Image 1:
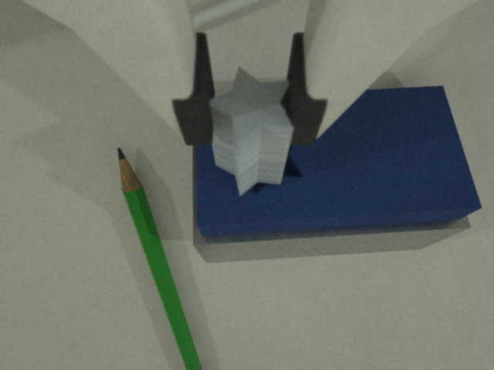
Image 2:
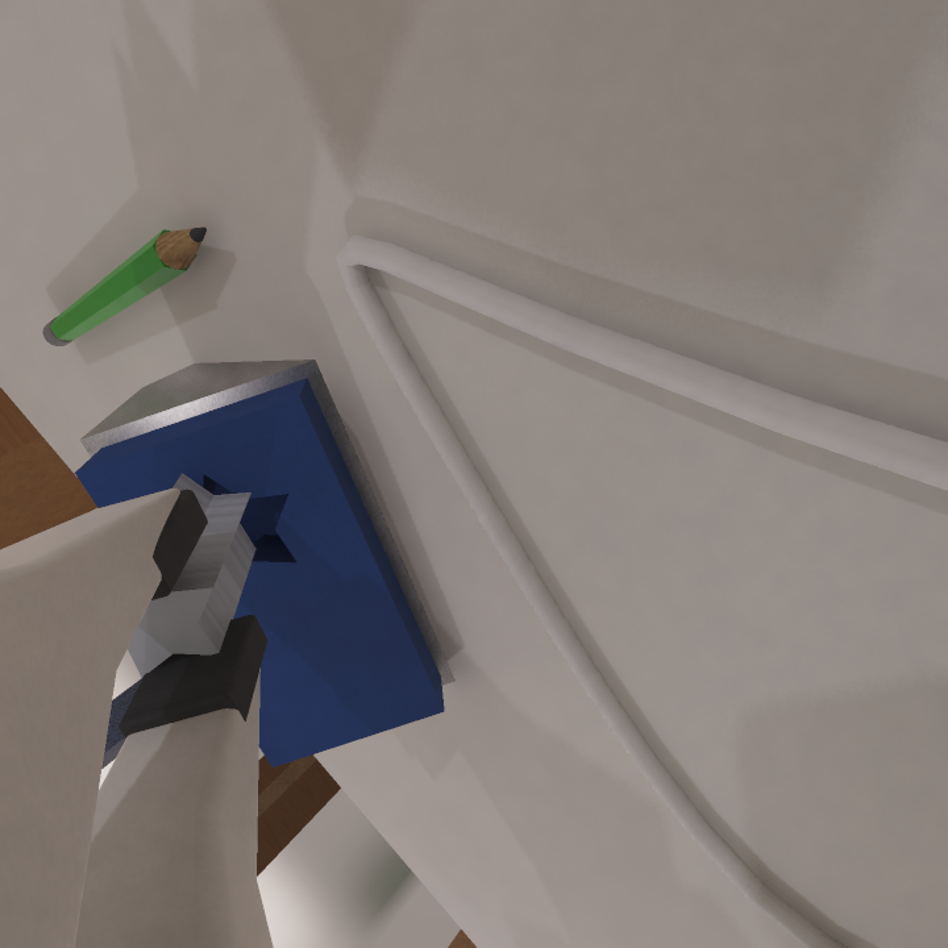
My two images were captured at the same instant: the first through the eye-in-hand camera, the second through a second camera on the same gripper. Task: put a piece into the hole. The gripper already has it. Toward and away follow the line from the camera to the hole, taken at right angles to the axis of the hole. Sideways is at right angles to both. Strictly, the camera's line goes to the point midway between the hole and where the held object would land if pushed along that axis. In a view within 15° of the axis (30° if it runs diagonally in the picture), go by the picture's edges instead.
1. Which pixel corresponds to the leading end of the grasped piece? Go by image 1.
(251,165)

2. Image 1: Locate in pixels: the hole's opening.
(265,156)

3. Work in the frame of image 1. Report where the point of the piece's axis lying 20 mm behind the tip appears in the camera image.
(252,130)

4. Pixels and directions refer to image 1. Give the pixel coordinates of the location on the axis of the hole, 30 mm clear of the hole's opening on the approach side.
(271,98)

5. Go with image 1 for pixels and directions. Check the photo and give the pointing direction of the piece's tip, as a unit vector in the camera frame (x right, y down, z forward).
[-0.01, 0.37, 0.93]

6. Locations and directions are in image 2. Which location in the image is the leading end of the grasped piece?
(206,521)

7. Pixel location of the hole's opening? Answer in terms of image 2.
(236,531)

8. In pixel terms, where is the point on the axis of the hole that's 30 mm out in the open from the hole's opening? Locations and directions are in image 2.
(194,627)

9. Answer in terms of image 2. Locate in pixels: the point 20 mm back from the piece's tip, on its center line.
(177,580)

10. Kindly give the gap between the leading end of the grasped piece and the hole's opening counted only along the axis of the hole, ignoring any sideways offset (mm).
1 mm

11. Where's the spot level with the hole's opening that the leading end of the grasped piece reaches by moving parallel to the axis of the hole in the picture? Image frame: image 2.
(208,517)

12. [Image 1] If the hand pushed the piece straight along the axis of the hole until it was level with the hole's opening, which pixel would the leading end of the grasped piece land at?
(251,167)

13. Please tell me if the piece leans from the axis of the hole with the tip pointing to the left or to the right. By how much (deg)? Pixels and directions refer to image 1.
0 deg

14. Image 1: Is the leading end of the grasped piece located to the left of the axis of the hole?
yes

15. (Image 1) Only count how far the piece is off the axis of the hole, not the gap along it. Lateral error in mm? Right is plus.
-4 mm

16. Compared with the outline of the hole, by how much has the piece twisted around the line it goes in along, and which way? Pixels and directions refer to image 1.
Clockwise, 4°.

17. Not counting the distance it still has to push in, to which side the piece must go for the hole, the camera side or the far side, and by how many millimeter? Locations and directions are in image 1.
To the far side, 4 mm.
